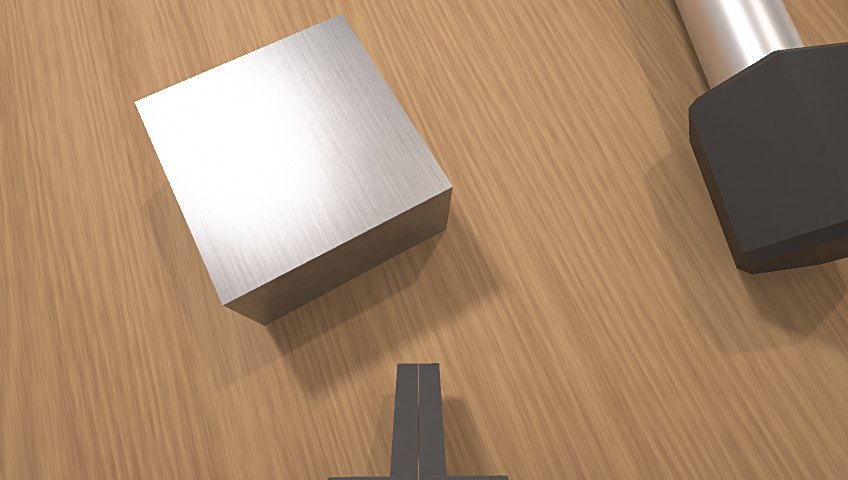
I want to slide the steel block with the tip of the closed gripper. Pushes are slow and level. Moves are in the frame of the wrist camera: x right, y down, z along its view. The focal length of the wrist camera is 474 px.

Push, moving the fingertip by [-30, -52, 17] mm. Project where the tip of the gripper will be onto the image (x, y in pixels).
[318, 193]

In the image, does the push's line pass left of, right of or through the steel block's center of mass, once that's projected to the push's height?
Through it

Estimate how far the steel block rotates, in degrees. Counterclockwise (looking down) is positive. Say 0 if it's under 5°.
0
